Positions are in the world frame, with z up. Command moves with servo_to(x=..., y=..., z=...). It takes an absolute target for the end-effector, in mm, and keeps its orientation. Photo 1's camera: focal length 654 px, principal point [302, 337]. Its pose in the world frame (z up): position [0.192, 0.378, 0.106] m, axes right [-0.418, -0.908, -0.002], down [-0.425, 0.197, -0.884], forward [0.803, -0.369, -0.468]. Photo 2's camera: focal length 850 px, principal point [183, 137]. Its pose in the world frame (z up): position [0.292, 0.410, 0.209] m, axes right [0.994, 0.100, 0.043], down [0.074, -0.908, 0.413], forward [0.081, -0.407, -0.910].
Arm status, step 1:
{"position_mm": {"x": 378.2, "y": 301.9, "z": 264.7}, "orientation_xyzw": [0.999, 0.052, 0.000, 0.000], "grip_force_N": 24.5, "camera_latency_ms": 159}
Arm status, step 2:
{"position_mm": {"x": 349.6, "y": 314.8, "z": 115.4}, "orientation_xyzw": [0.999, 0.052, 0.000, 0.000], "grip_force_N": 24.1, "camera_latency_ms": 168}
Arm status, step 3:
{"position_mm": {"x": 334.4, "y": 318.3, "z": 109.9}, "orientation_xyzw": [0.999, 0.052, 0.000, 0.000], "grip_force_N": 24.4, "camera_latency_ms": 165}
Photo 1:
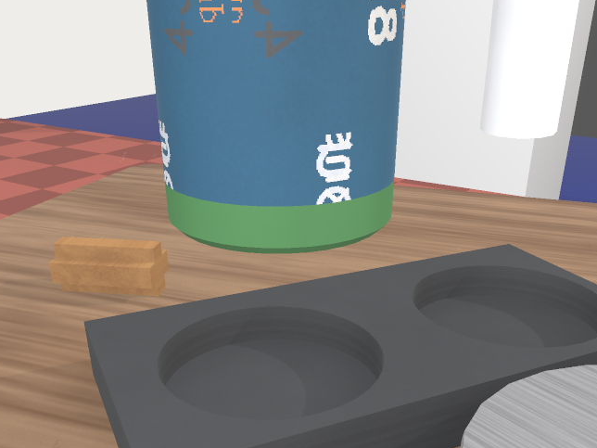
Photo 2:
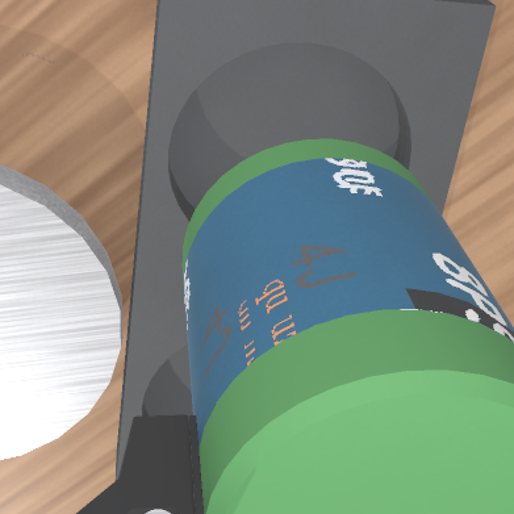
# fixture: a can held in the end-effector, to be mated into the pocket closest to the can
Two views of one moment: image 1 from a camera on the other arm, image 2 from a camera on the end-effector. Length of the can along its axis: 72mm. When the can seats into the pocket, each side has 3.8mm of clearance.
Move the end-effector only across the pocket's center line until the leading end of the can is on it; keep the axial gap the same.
servo_to(x=336.0, y=321.1, z=109.9)
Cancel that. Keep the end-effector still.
servo_to(x=334.4, y=318.3, z=109.9)
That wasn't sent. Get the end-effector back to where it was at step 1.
servo_to(x=378.2, y=301.9, z=264.7)
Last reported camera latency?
165 ms
